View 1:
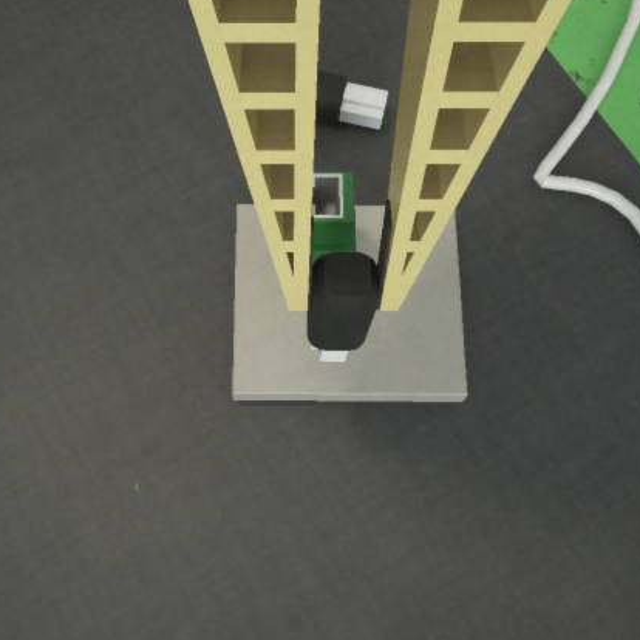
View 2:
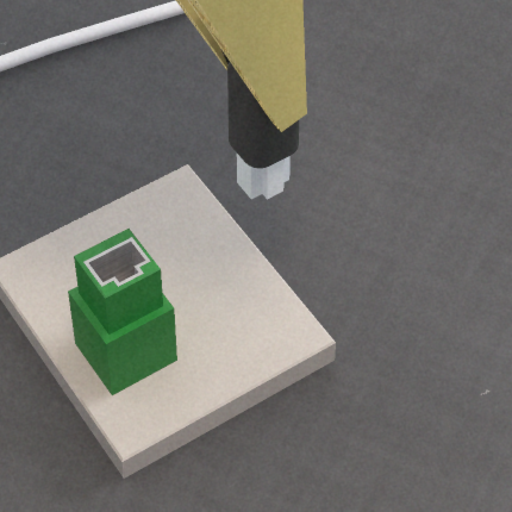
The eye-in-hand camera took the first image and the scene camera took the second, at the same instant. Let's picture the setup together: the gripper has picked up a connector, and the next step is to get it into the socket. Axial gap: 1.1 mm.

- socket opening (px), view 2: [117, 261]
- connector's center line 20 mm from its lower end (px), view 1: [337, 316]
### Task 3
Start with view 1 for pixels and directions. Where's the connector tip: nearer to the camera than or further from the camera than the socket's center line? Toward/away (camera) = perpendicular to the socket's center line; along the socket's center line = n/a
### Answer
nearer
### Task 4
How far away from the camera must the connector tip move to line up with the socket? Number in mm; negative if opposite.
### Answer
42.7
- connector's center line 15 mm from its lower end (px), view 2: [263, 143]
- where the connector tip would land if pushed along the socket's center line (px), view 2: [263, 184]
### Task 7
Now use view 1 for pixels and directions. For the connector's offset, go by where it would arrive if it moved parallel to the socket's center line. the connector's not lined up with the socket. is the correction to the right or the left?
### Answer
to the left
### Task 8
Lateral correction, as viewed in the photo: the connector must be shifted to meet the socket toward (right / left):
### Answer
Left
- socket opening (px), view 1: [327, 195]
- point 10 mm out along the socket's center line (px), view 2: [114, 236]
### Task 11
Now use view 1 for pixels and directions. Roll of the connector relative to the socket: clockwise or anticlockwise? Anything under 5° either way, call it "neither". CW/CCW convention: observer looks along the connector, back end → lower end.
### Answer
neither
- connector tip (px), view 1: [331, 340]
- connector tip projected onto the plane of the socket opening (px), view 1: [331, 341]
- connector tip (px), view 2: [263, 181]
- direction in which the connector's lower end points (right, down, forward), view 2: [0.03, 0.64, 0.76]
